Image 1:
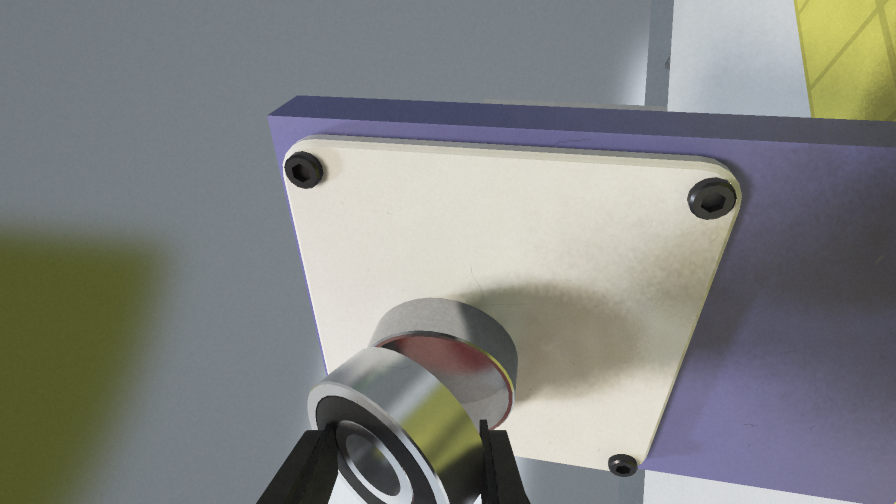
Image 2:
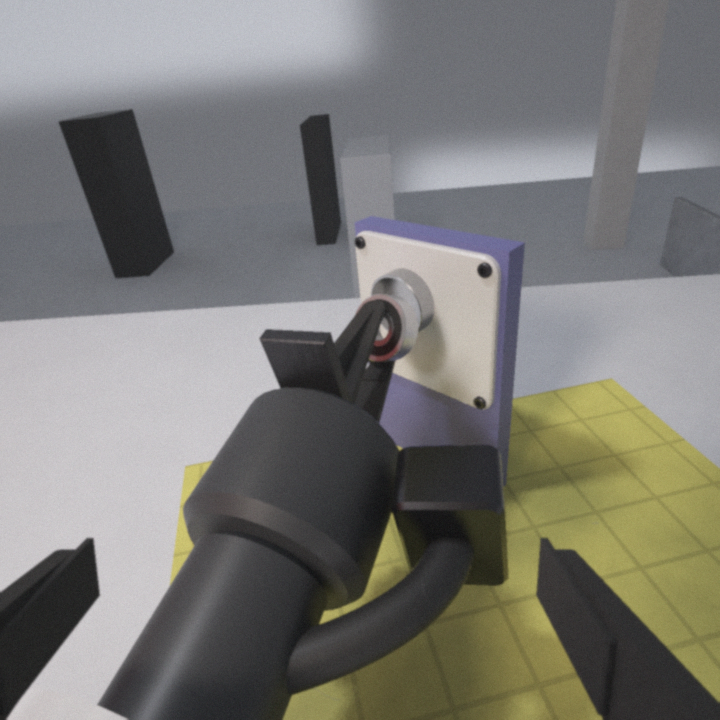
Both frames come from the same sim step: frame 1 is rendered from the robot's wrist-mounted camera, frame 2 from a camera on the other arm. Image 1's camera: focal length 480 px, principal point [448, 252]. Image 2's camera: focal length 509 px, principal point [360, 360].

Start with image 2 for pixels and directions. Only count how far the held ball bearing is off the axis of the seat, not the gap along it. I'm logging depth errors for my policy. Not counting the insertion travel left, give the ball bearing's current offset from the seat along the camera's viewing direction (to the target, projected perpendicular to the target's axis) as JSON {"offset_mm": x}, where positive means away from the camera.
{"offset_mm": -10.0}
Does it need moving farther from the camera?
Yes.
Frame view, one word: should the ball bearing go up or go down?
up
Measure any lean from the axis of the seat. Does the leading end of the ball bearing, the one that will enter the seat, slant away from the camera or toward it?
away
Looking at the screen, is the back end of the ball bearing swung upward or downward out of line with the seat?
upward
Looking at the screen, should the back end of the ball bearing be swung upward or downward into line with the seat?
downward
